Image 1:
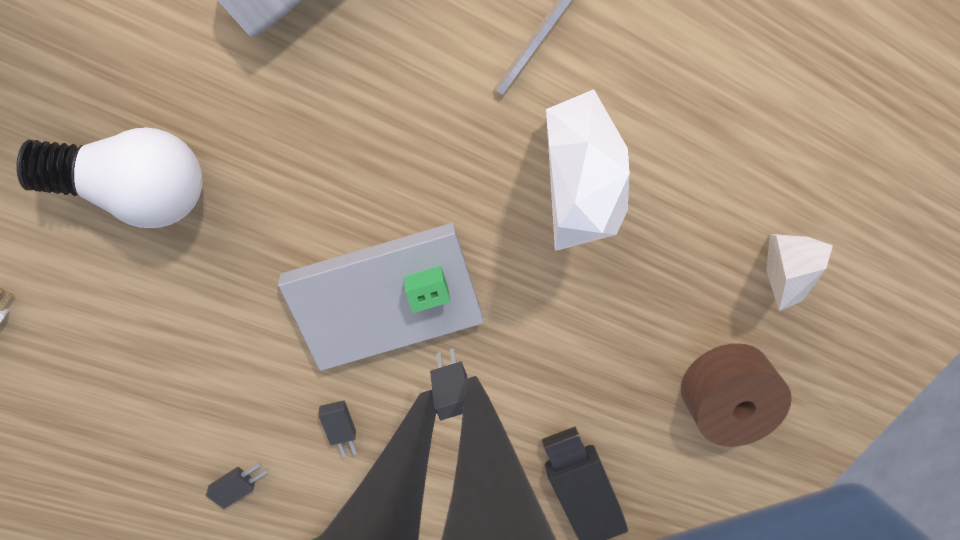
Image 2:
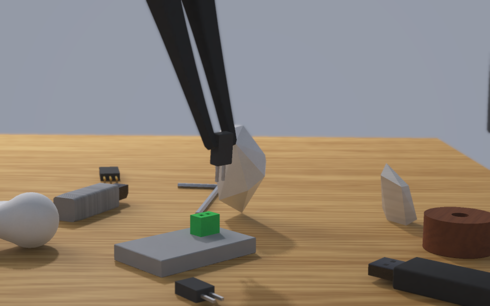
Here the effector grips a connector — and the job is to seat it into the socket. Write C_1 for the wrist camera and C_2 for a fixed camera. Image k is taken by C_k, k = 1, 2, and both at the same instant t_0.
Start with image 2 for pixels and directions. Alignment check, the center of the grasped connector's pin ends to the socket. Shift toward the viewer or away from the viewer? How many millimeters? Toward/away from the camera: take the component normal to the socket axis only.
5 mm away

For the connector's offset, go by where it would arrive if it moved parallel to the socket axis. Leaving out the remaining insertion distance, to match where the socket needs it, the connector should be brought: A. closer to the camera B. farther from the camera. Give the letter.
B

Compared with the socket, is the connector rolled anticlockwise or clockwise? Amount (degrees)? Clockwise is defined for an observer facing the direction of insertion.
1° anticlockwise

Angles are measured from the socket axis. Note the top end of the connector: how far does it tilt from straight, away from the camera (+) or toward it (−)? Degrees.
-4°

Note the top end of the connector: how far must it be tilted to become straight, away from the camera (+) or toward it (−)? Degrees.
4°

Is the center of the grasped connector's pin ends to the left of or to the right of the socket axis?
Right

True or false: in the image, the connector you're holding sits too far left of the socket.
False

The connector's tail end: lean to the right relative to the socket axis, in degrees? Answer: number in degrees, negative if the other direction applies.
3

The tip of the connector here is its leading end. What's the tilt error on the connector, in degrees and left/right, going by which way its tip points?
3° left
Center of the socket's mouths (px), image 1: [428, 297]
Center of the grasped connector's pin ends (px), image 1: [445, 352]
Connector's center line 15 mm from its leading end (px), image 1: [451, 394]
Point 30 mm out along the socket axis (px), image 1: [435, 366]
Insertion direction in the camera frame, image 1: [-0.12, -0.49, 0.86]
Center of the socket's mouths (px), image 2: [205, 214]
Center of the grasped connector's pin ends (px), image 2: [219, 181]
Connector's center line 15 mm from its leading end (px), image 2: [221, 145]
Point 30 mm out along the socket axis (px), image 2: [205, 143]
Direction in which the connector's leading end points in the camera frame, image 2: [-0.06, 0.97, 0.23]
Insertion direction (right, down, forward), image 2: [-0.01, 0.99, 0.16]
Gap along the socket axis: 15 mm
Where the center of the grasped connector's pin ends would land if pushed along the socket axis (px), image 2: [219, 217]
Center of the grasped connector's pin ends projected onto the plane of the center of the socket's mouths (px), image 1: [441, 318]
